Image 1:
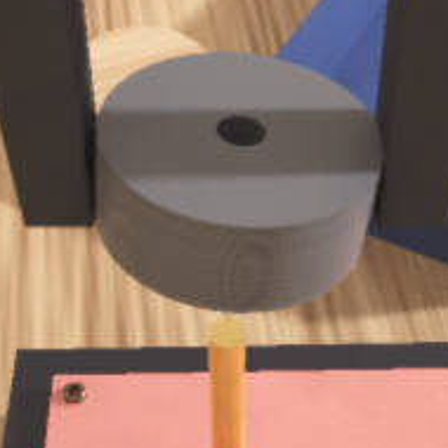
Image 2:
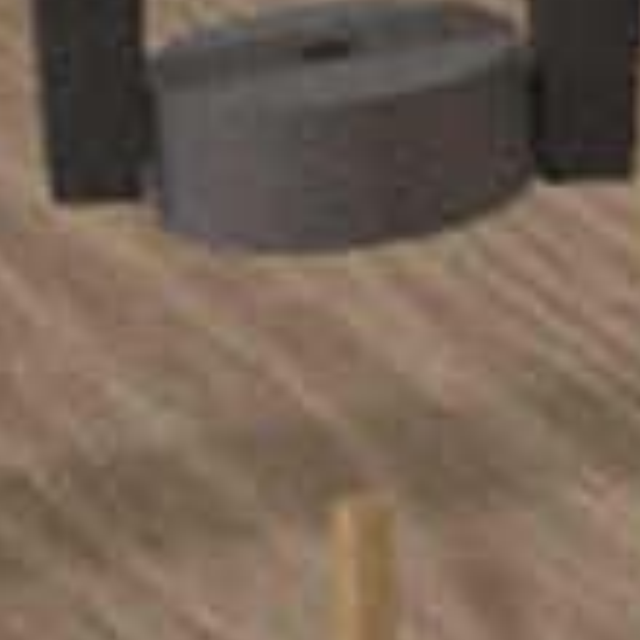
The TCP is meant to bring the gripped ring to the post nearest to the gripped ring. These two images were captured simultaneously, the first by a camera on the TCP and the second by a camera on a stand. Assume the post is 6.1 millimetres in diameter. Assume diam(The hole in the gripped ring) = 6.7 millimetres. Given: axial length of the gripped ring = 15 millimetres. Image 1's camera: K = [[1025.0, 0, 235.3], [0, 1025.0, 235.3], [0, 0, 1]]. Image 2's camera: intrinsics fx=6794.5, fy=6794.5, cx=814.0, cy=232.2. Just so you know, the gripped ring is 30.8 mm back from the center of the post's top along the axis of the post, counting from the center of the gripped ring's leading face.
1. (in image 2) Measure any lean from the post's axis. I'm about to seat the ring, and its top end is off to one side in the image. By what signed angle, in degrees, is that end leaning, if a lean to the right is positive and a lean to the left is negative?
-5°

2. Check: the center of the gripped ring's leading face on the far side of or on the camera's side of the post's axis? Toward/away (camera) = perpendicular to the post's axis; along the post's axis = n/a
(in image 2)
Far side

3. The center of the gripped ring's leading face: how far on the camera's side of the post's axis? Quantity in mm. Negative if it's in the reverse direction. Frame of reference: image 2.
-2.0

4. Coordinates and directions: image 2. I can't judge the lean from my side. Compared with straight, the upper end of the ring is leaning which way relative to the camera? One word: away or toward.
toward

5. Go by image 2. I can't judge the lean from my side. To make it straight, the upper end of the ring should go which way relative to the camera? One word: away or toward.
away

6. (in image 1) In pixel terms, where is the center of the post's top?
[226, 332]

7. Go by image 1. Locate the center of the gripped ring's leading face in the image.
[230, 216]

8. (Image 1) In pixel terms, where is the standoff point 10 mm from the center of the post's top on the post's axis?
[226, 295]

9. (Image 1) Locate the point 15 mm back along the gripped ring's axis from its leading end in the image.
[241, 131]

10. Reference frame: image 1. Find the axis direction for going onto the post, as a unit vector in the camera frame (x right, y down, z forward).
[0.00, 0.66, 0.75]

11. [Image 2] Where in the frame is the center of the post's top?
[365, 502]

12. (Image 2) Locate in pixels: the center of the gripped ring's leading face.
[346, 196]

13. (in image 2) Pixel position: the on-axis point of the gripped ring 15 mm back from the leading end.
[329, 52]

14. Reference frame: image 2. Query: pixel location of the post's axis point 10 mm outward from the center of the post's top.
[362, 404]

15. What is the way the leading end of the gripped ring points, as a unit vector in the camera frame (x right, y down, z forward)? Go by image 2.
[0.09, 0.95, 0.30]

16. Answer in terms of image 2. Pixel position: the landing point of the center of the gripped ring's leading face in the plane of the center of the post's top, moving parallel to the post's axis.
[355, 498]

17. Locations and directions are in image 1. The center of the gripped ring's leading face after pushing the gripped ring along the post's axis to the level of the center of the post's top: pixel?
[231, 343]
